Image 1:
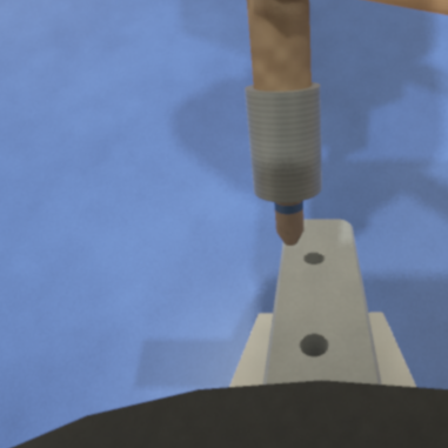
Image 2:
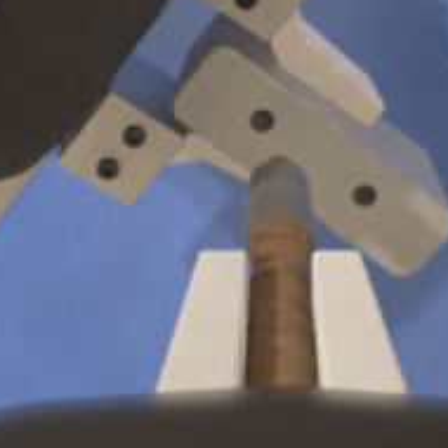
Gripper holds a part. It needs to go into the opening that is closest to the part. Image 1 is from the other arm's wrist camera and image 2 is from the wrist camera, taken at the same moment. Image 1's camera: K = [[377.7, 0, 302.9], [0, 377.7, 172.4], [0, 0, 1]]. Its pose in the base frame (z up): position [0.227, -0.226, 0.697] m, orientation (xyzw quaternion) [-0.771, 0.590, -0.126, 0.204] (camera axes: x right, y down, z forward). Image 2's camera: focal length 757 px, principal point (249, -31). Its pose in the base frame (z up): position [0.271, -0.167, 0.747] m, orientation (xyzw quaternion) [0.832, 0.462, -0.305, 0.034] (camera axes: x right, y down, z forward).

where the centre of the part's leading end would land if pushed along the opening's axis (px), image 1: (295, 338)
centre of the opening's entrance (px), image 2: (262, 121)
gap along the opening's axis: 17 mm
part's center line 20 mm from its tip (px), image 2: (279, 237)
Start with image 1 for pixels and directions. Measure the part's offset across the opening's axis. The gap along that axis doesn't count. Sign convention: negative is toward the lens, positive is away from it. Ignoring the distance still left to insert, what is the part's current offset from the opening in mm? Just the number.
1
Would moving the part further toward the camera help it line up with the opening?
Yes
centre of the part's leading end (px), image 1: (290, 242)
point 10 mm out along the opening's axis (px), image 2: (261, 147)
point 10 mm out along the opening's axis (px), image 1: (312, 290)
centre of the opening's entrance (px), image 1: (314, 344)
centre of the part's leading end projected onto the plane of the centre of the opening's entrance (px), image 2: (278, 113)
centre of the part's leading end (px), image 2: (278, 160)
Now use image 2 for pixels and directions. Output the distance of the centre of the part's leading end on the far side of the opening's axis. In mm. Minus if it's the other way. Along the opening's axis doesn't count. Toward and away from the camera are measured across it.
-1
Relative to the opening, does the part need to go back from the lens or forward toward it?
Back from the lens, 1 mm.
